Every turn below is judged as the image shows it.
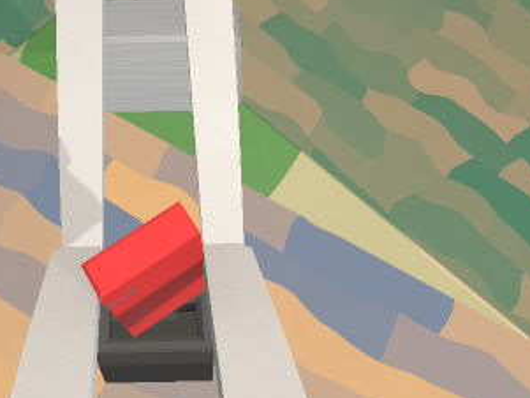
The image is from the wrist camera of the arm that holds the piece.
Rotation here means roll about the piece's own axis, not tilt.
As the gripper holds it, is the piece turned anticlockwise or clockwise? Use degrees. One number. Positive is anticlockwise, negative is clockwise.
30
